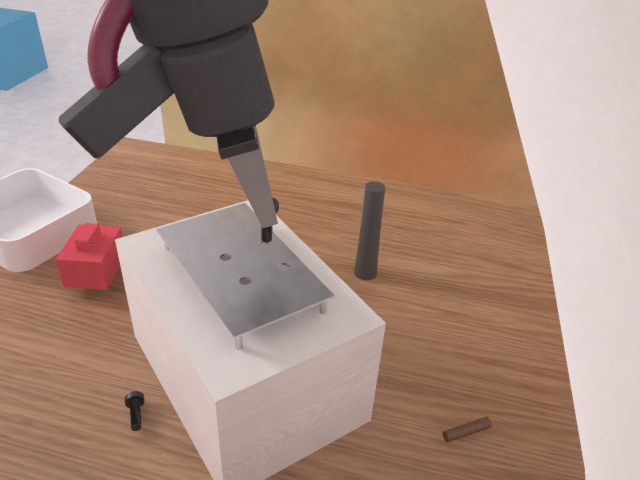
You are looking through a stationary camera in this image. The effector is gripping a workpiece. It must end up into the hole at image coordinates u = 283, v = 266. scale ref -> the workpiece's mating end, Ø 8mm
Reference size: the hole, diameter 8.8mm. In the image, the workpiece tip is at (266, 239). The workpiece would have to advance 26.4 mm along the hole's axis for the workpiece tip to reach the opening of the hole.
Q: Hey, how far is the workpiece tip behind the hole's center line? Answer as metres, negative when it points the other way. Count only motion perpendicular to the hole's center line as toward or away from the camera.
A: -0.002
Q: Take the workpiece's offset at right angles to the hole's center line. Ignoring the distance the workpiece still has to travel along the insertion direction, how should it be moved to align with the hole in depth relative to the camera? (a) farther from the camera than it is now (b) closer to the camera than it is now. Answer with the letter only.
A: a
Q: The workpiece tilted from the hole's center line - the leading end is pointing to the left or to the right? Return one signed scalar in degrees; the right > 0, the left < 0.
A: -2
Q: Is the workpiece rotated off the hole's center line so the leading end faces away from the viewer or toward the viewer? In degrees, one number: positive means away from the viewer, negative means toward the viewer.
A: -1
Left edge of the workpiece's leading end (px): (260, 239)
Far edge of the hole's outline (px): (283, 263)
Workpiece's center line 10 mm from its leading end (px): (266, 227)
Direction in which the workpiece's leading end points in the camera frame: [-0.09, 0.81, 0.58]
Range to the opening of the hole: 43.1 cm
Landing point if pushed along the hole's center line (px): (266, 268)
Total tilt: 3°
